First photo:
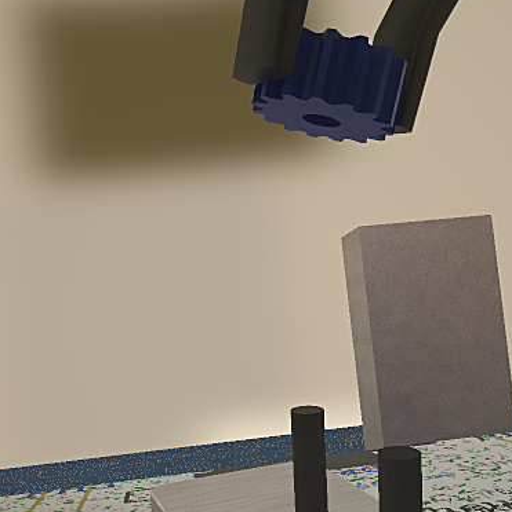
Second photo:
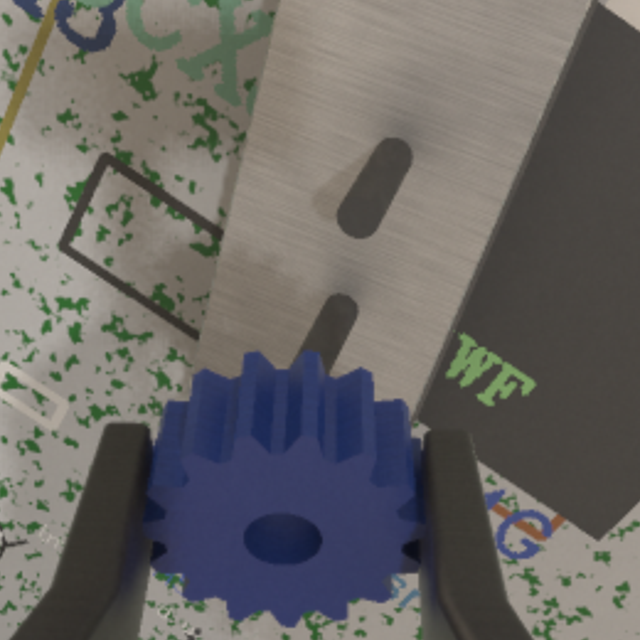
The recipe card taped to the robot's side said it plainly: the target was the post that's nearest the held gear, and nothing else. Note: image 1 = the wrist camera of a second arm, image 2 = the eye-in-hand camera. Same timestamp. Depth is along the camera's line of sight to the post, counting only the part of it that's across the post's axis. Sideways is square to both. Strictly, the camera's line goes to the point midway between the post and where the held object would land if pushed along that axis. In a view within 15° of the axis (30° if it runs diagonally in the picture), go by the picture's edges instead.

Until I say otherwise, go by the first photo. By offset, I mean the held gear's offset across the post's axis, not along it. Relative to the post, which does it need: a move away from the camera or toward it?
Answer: toward
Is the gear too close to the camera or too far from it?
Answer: Too far
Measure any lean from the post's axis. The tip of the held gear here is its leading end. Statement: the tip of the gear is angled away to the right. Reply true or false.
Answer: false
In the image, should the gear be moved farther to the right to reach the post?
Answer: No
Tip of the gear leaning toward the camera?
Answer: Yes
